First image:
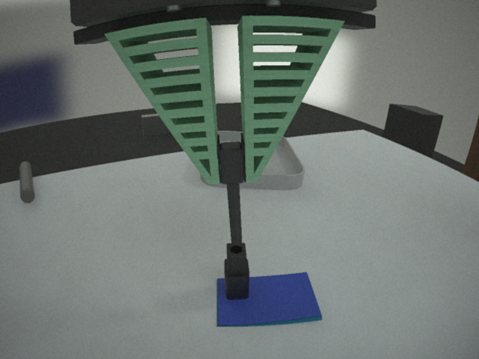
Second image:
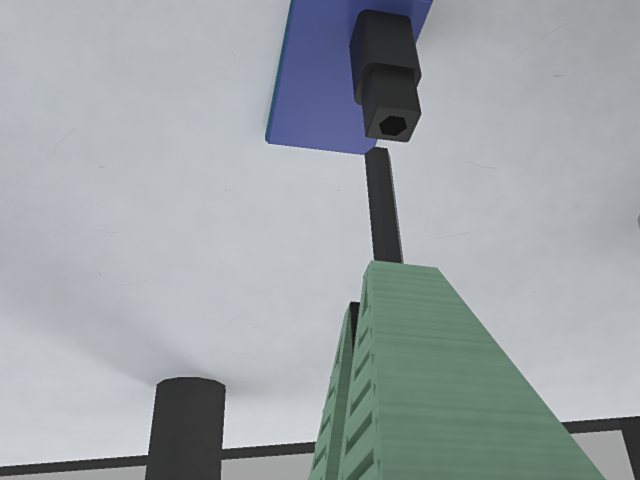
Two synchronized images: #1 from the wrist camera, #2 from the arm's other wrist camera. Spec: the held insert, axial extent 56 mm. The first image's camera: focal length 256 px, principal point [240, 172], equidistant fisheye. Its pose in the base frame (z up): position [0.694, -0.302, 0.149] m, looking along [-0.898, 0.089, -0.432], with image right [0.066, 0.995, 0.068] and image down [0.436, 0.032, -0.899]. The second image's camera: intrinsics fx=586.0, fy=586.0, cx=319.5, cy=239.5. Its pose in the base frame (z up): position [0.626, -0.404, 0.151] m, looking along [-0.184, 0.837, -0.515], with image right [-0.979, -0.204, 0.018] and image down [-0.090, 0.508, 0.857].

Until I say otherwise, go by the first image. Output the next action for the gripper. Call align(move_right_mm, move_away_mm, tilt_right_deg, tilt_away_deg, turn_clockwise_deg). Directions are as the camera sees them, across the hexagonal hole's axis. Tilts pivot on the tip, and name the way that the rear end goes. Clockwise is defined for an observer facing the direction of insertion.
align(-0.3, 5.5, 2, 1, -1)
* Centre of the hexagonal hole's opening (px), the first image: [236, 249]
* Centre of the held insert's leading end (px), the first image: [236, 240]
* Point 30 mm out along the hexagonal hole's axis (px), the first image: [235, 208]
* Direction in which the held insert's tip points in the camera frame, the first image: [0.04, 0.89, 0.46]
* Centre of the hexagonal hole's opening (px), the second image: [393, 126]
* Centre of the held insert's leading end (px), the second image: [377, 155]
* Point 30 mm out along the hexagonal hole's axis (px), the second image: [405, 213]
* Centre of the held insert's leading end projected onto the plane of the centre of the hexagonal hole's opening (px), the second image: [373, 123]
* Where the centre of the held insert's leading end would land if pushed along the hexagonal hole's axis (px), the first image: [236, 255]
